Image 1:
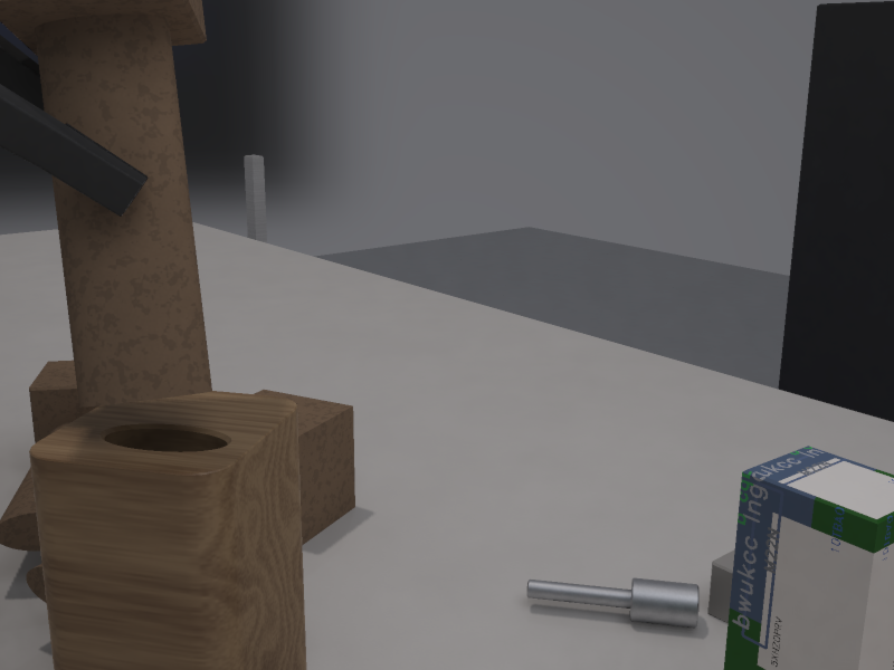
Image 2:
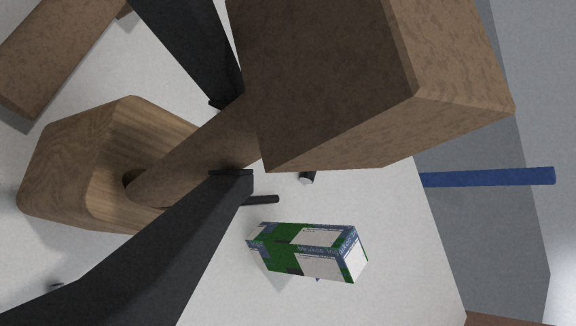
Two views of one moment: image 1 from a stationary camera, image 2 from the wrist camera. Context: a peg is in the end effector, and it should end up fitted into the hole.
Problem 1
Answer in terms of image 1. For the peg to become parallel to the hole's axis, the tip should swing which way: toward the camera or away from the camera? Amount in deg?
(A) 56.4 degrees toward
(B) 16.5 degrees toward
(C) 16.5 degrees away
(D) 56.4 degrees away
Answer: C
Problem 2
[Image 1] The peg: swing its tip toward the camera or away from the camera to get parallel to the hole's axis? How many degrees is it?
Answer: 16.5 degrees away
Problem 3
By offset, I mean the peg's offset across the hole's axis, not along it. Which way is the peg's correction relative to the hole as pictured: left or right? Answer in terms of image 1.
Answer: Right
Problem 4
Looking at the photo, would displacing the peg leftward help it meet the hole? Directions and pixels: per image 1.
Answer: No
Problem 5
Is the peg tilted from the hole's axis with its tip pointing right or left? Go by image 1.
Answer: Right
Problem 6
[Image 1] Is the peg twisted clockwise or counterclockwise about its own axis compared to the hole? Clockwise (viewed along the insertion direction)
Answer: Counterclockwise
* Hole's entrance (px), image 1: x=165, y=437
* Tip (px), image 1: x=146, y=399
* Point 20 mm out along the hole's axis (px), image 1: x=159, y=359
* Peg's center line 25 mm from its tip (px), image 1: x=134, y=296
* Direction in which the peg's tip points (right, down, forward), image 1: [0.12, 0.99, 0.01]
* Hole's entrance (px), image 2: x=156, y=188
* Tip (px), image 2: x=162, y=190
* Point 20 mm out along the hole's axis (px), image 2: x=182, y=188
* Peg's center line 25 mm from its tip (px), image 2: x=190, y=171
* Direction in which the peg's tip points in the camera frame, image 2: [-0.64, 0.33, 0.69]
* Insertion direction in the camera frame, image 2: [-0.74, 0.06, 0.67]
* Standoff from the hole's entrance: 10.3 mm
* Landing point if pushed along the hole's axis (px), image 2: x=149, y=190
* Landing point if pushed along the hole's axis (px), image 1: x=149, y=438
